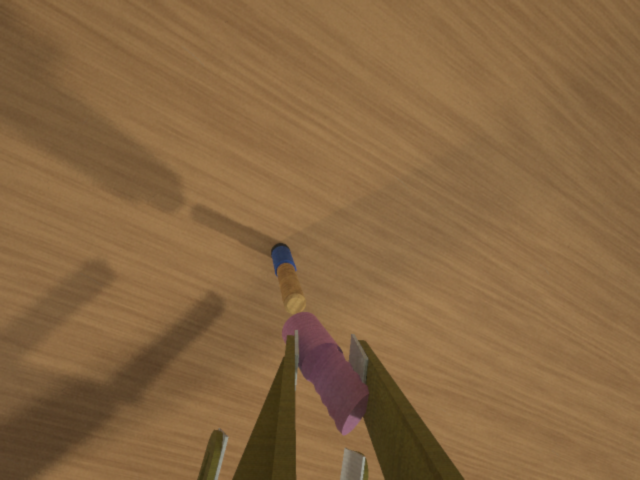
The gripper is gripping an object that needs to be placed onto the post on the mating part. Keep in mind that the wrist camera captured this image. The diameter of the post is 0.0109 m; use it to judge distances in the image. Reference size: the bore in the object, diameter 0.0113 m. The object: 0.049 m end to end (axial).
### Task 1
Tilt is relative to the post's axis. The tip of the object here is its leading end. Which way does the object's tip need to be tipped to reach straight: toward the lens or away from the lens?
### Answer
Away from the lens, by 4°.
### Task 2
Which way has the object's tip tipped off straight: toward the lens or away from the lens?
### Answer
Toward the lens, by 4°.
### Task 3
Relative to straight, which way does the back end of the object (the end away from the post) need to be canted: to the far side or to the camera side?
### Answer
Camera side
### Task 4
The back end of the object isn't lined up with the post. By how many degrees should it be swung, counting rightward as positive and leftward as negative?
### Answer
-11°
